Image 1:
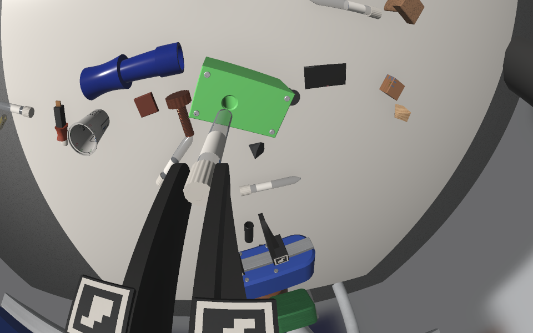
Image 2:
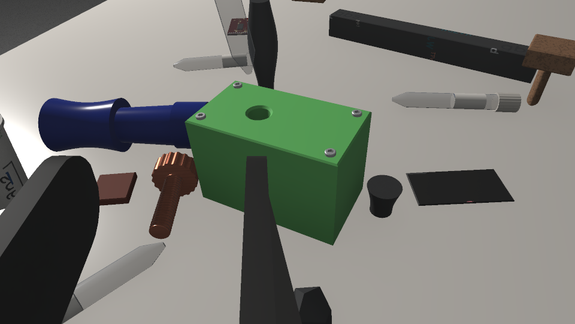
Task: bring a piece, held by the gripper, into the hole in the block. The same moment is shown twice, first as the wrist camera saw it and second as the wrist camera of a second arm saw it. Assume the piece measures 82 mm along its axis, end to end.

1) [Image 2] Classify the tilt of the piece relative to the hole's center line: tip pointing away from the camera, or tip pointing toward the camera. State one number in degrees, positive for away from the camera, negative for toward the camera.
-3.1

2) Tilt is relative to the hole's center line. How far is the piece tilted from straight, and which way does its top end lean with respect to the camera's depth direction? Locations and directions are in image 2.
3.1 degrees, top end away from the camera

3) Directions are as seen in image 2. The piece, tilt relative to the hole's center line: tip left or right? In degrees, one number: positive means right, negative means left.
9.4

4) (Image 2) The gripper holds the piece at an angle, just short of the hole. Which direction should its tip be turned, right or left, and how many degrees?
Left, 9.4 degrees

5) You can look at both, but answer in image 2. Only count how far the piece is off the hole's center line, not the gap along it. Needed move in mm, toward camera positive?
2.2 mm
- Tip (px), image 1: (226, 110)
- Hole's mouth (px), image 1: (229, 102)
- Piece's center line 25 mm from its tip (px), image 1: (220, 126)
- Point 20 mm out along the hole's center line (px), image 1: (231, 112)
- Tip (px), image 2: (249, 73)
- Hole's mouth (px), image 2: (258, 112)
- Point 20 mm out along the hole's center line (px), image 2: (255, 74)
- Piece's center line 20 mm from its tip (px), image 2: (236, 29)
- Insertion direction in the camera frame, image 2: [0.03, 0.77, 0.64]
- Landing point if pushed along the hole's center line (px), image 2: (253, 110)
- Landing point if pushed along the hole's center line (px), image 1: (225, 101)
